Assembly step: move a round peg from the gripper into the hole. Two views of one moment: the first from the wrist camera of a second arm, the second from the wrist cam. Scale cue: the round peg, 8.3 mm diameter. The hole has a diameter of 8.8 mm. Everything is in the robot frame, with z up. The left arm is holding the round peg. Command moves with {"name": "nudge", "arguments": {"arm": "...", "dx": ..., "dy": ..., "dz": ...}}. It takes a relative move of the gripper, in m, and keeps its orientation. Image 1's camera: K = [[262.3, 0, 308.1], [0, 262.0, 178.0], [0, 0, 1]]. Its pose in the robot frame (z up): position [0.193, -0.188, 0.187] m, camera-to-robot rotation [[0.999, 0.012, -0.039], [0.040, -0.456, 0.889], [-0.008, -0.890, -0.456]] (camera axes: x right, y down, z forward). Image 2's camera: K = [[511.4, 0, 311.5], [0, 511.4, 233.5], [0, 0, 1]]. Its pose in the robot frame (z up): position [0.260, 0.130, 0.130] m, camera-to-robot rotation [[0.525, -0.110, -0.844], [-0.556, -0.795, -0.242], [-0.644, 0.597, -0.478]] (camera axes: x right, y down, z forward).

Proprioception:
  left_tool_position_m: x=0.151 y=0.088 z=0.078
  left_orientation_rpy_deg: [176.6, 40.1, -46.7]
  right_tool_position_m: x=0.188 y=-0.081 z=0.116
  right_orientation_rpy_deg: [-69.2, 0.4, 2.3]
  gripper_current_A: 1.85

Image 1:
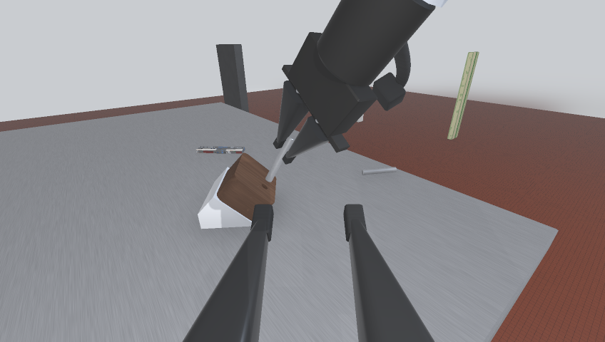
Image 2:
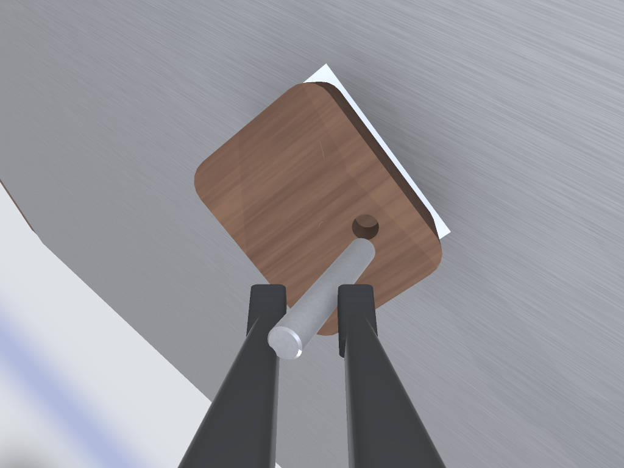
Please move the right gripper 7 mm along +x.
{"name": "nudge", "arguments": {"arm": "right", "dx": 0.007, "dy": 0.000, "dz": 0.000}}
